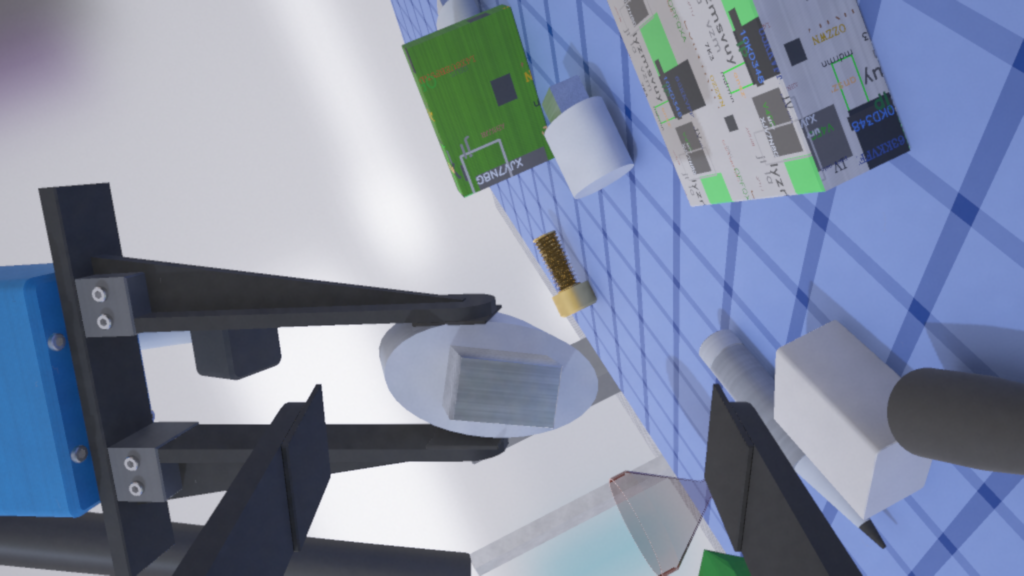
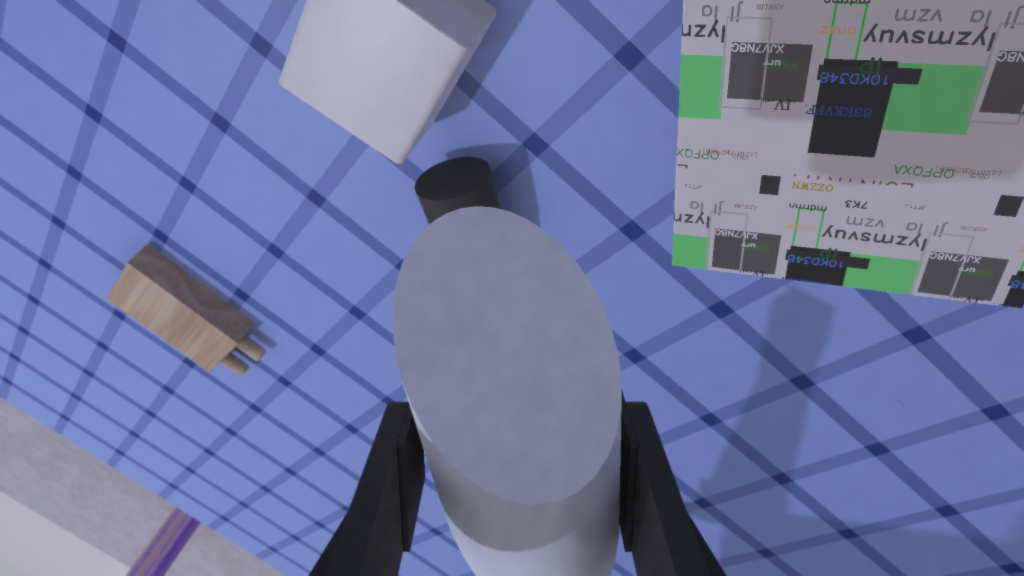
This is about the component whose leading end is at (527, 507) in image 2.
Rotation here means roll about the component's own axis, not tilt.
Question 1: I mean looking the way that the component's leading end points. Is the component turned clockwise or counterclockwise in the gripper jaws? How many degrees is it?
Counterclockwise, 14 degrees
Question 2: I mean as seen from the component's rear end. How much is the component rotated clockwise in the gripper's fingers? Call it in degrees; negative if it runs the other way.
-14
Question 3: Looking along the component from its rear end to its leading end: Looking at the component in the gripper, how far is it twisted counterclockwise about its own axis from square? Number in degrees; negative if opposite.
+14
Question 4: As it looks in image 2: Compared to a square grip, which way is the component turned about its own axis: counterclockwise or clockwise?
Counterclockwise
